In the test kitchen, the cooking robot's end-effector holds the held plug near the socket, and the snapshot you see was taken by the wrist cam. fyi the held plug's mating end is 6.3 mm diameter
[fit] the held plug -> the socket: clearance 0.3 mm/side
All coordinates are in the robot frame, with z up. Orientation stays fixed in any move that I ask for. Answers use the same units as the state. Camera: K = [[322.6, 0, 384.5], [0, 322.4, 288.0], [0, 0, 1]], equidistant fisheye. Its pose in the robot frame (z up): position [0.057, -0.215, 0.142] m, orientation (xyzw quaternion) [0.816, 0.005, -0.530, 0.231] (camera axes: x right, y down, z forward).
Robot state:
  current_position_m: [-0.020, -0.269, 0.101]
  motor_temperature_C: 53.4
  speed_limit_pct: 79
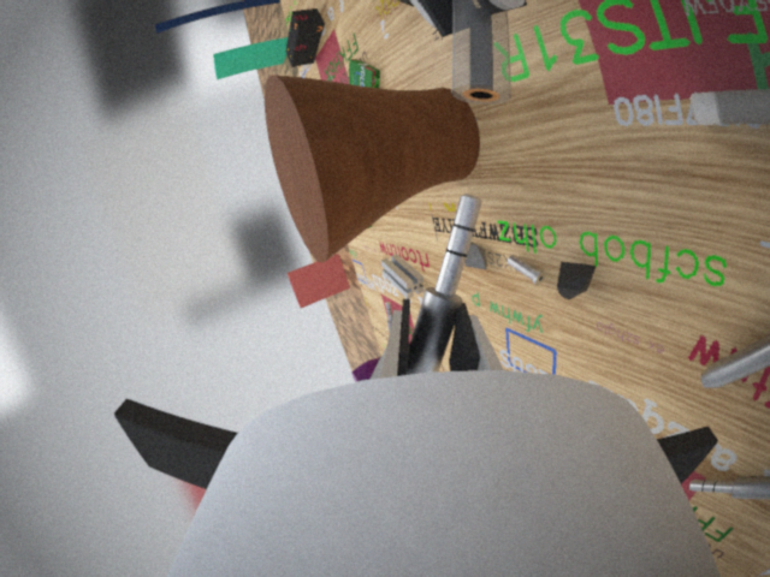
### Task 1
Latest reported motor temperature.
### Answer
53.4 C
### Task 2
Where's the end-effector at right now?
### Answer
[-0.020, -0.269, 0.101]
